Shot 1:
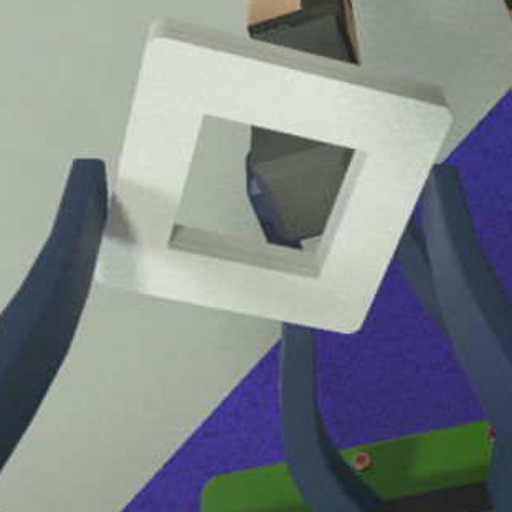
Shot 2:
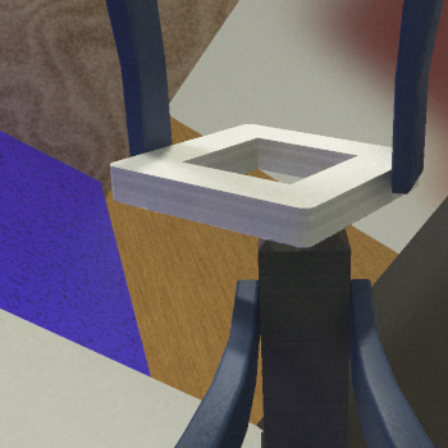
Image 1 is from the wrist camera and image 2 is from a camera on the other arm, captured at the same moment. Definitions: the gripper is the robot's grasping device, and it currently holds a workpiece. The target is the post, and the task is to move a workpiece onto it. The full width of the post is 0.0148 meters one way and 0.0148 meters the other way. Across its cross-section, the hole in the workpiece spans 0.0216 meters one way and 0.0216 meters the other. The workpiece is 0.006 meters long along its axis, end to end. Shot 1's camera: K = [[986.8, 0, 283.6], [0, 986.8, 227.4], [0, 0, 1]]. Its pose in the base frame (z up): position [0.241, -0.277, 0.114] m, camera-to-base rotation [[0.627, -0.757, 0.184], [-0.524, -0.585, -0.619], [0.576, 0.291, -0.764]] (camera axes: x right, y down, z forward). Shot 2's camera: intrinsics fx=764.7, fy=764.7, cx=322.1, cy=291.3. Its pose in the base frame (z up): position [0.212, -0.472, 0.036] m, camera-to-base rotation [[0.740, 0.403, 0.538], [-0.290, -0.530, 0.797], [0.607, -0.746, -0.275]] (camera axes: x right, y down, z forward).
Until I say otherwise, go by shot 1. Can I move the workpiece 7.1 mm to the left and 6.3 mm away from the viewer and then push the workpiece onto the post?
Not yet. That move goes the wrong way. Twist the workpiece 35° anticlockwise, as seen from its tail end. Shift the workpiece 7.1 mm to the right and 6.3 mm away from the viewer. Then guide it straight on.
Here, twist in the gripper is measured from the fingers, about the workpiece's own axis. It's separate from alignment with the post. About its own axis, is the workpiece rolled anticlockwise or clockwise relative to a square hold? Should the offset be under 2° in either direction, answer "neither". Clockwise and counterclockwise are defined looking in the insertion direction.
Clockwise
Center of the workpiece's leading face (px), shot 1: (263, 176)
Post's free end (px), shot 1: (315, 201)
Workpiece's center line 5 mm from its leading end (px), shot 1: (264, 197)
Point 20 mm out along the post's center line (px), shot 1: (320, 290)
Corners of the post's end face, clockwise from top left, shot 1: (267, 181), (340, 160), (361, 220), (291, 239)
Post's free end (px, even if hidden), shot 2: (302, 223)
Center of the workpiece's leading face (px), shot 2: (272, 192)
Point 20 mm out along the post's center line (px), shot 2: (301, 101)
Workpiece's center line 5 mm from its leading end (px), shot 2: (272, 164)
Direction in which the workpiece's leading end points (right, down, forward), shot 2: [-0.03, 0.91, 0.42]
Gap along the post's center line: 2.9 mm
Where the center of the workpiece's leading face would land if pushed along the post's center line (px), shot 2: (272, 208)
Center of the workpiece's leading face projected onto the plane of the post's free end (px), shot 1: (264, 165)
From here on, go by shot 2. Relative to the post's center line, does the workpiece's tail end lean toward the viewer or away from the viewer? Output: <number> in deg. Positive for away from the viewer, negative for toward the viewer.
-1
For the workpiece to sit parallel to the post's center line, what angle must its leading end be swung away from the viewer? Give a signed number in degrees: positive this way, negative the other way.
-1
